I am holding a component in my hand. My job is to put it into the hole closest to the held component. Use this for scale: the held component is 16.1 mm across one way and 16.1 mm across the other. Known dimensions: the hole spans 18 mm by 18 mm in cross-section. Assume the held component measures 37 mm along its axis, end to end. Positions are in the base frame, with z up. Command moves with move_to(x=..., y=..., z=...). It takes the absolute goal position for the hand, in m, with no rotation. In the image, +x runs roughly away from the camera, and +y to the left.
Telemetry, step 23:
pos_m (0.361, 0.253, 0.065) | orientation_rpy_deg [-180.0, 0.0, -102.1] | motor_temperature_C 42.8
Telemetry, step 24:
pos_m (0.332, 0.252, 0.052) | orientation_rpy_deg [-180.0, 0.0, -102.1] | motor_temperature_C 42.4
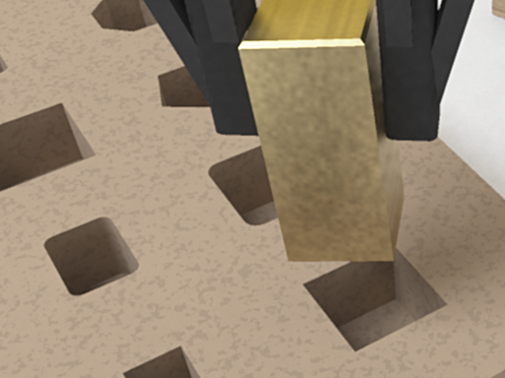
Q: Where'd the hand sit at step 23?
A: (0.361, 0.253, 0.065)

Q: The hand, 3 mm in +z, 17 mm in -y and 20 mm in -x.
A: move_to(x=0.312, y=0.235, z=0.055)

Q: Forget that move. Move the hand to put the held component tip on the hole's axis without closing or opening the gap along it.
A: move_to(x=0.332, y=0.249, z=0.052)
